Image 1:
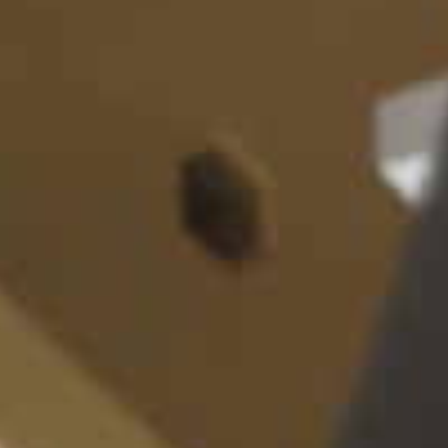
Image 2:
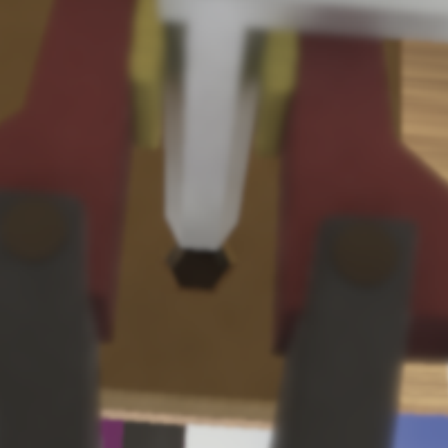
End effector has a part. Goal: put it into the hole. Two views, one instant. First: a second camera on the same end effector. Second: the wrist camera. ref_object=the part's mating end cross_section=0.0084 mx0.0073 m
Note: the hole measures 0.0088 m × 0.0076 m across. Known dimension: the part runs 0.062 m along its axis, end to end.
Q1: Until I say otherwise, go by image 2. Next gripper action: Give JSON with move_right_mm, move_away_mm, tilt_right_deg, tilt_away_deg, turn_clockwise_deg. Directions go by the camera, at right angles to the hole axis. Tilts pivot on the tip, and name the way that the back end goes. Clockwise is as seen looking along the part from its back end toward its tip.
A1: {"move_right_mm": 0.0, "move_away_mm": 0.0, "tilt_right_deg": 0, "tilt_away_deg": 0, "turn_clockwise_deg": 0}
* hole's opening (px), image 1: x=229, y=203
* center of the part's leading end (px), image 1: x=411, y=150
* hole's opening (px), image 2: x=198, y=259
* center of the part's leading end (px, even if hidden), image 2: x=201, y=220
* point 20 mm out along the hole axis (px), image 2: x=201, y=210
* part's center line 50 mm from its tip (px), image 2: x=216, y=18
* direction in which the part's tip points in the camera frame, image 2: [-0.06, 0.46, 0.89]
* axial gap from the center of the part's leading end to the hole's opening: 16.1 mm
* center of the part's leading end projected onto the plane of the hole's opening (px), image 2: x=198, y=259
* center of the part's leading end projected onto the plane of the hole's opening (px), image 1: x=229, y=203
